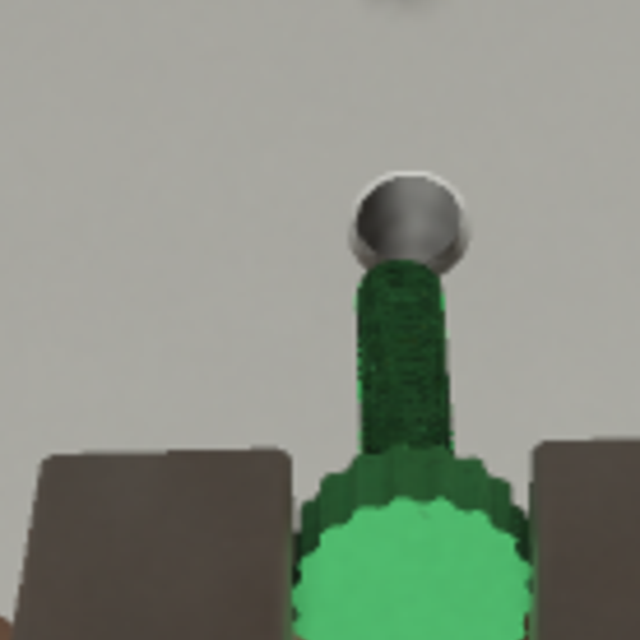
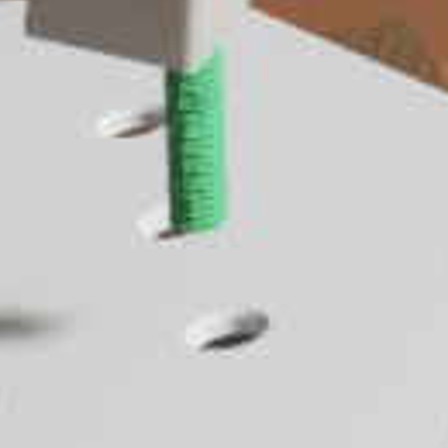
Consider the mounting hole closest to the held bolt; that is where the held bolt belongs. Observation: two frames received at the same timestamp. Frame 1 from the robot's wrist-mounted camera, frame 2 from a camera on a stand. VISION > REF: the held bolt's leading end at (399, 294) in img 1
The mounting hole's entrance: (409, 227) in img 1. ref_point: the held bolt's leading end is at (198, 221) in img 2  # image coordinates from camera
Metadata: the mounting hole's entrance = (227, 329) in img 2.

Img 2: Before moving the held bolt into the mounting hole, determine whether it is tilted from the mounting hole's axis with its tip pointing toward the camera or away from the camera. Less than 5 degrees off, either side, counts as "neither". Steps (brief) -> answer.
Tip at (198, 221)
10 mm back along its center line: (194, 83)
If it were straight, that would be at (174, 83)
The difference has a component of 2.4 px toward the camera
At about 6.1 px/mm, that's 2.4 / 6.1 = 0.4 mm
Its rear end leans asin(0.4 / 10) = 2° that way, so its tip points away from the camera
Answer: neither
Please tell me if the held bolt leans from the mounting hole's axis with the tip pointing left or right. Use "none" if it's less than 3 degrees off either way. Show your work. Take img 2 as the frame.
Tip at (198, 221)
10 mm back along its center line: (194, 83)
If it were straight, that would be at (174, 83)
The difference has a component of 19.6 px right
At about 15.63 px/mm, that's 19.6 / 15.63 = 1.3 mm
Its rear end leans asin(1.3 / 10) = 7° that way, so its tip points left
Answer: Left
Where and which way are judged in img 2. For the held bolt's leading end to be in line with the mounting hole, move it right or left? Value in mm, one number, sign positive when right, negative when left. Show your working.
Tip at (198, 221), mounting hole at (227, 329)
Gap along the axis ≈ 8.3 mm
Pushed straight in, it lands at (218, 332)
Its miss has a component of 9.2 px left
Scale that way ≈ 15.3 px/mm
Offset = 9.2 / 15.3 = 0.6 mm
Answer: +0.6
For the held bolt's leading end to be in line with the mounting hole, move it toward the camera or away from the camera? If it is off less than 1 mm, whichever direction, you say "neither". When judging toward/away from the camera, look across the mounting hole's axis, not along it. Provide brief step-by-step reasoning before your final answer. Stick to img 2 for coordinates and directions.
Img 2: tip at (198, 221), mounting hole at (227, 329)
Img 1: tip at (399, 294), mounting hole at (409, 227)
Let g be the gap along the axis, d the offset away from img 2's camera, and s the offset to the right in img 2
s ≈ -0.6 mm
In img 2 it looks 7.3 mm out along the axis: 0.9 g + 0.45 d = 7.3
In img 1 it looks -0.4 mm across the axis (right is positive): 0.9 d + 0.44 s = -0.4
Solving: g = 8.2 mm, d = -0.2 mm
Answer: neither
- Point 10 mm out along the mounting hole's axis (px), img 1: (409, 320)
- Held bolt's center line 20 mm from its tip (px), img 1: (411, 563)
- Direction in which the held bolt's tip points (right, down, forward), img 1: [-0.12, -0.40, 0.91]
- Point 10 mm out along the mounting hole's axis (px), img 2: (203, 194)
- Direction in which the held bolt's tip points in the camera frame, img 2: [-0.03, 0.94, 0.34]
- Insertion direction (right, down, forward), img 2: [0.11, 0.94, 0.33]
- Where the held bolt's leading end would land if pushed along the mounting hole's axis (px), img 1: (399, 219)
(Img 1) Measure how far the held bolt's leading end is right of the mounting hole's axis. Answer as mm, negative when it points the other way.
-0.4
